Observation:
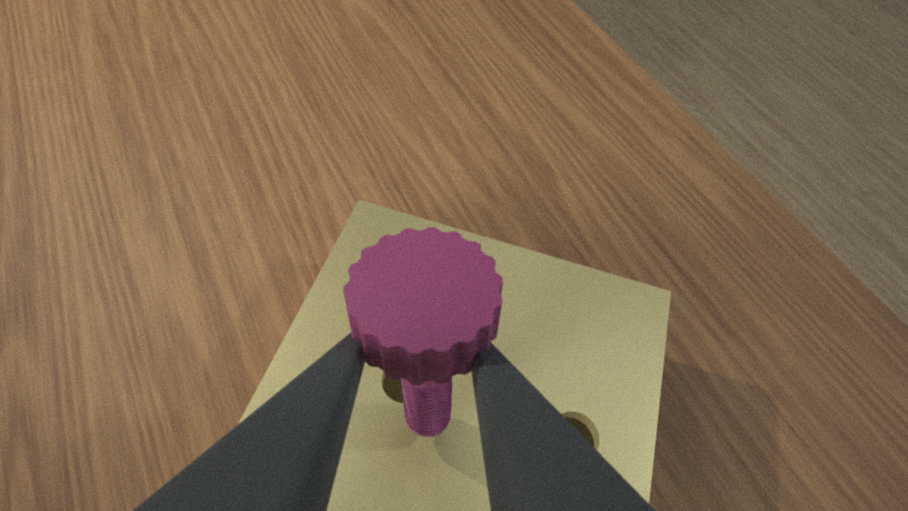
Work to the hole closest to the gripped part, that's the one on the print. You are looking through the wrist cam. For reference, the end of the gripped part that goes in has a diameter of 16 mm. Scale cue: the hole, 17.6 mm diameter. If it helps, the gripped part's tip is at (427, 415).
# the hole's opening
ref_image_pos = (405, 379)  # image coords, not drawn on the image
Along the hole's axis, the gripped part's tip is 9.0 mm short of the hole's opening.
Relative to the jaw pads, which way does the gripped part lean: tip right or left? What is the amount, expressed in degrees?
right, 3°
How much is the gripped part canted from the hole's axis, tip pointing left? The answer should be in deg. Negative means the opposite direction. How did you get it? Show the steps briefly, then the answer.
Tip at (427, 415)
50 mm back along its center line: (425, 334)
If it were straight, that would be at (432, 357)
The difference has a component of 7.5 px left
At about 3.74 px/mm, that's 7.5 / 3.74 = 2.0 mm
Its back end leans asin(2.0 / 50) = 2° that way, so its tip points right
Answer: -2
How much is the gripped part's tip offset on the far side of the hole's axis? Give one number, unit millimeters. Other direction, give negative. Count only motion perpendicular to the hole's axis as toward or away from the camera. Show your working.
Tip at (427, 415), hole at (405, 379)
Gap along the axis ≈ 9.0 mm
Pushed straight in, it lands at (427, 423)
Its miss has a component of 43.3 px closer to the camera
Scale that way ≈ 2.72 px/mm
Offset = 43.3 / 2.72 = 15.9 mm
Answer: -15.9
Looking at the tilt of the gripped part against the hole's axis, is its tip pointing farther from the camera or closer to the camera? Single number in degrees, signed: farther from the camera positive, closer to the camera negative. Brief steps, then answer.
Tip at (427, 415)
50 mm back along its center line: (425, 334)
If it were straight, that would be at (432, 357)
The difference has a component of 23.6 px farther from the camera
At about 3.47 px/mm, that's 23.6 / 3.47 = 6.8 mm
Its back end leans asin(6.8 / 50) = 8° that way, so its tip points closer to the camera
Answer: -8
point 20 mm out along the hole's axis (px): (404, 358)
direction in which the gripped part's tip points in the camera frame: [-0.02, 0.66, 0.75]
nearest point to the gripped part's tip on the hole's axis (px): (405, 370)
